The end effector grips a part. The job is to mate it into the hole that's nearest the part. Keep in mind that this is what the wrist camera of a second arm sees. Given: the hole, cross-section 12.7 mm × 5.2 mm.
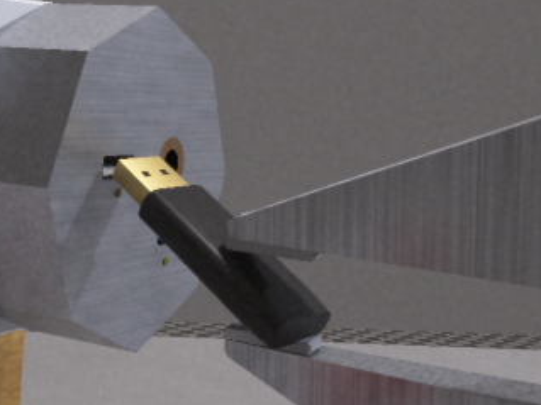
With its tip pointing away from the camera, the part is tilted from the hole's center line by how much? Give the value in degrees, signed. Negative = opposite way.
10
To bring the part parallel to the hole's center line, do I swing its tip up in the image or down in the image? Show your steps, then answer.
Tip at [135, 165]
50 mm back along its center line: [294, 324]
If it were straight, that would be at [363, 191]
The difference has a component of 139.5 px down in the image
At about 5.41 px/mm, that's 139.5 / 5.41 = 25.8 mm
Its tail end leans asin(25.8 / 50) = 31° that way, so its tip points up in the image
So: down
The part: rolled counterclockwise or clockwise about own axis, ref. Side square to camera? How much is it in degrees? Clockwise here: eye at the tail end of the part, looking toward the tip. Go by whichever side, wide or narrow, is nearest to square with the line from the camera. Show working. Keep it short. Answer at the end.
Across its tip, its midline runs from [131, 174] to [139, 157]
Square to the camera, that would run from [127, 173] to [142, 158]
So it's rolled about 34° counterclockwise
So: counterclockwise, 34 degrees
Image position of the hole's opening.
[118, 167]
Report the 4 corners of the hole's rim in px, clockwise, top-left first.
[103, 156], [134, 154], [133, 178], [101, 180]
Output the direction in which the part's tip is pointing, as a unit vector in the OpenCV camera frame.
[-0.57, -0.54, 0.62]
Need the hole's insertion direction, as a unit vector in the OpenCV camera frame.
[-0.84, -0.06, 0.54]
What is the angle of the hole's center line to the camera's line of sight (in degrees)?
59 degrees
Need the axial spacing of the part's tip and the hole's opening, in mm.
3.7 mm
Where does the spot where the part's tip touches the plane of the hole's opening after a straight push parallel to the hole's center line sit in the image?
[120, 164]
